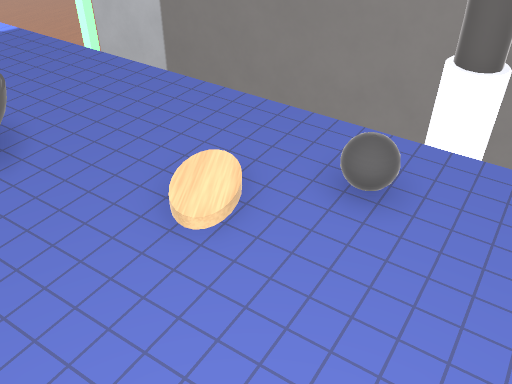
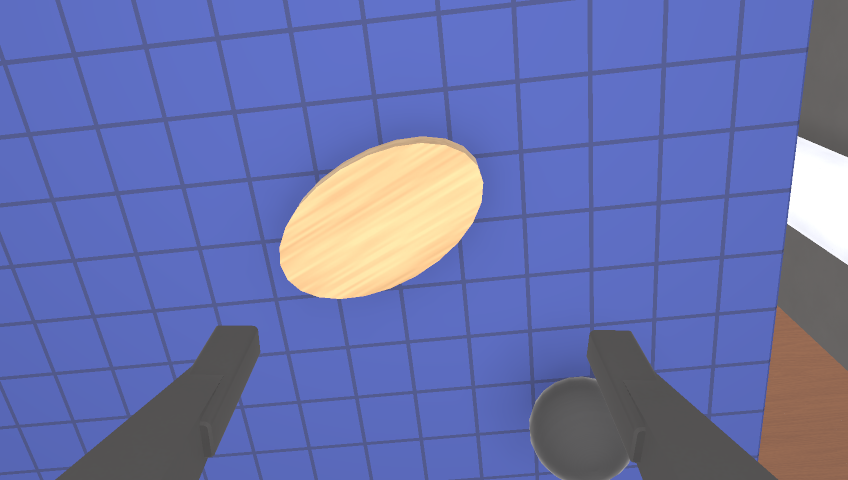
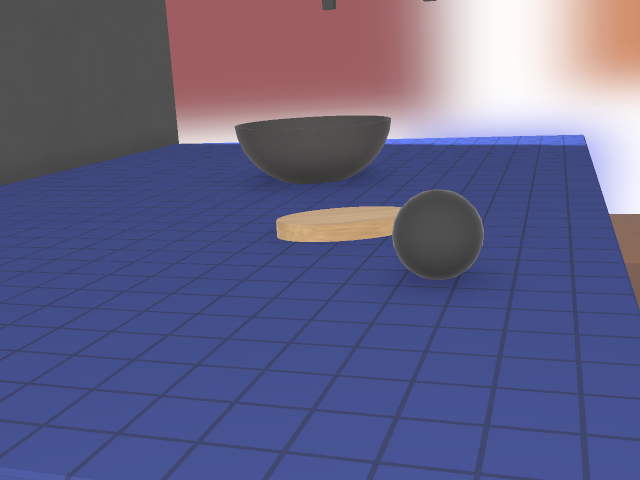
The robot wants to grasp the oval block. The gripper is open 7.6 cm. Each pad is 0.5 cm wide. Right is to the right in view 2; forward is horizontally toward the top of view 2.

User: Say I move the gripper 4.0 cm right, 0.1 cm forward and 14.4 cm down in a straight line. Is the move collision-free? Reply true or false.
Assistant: true
